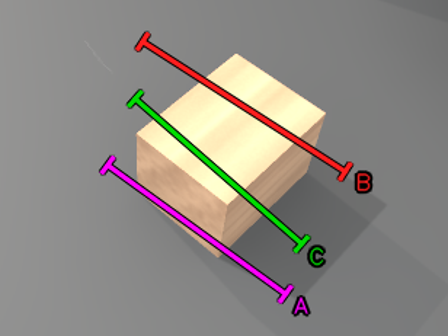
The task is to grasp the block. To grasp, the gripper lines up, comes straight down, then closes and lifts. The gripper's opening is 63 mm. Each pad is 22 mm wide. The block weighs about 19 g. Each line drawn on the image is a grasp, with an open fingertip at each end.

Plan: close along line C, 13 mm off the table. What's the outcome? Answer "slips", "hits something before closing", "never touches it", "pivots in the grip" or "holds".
holds
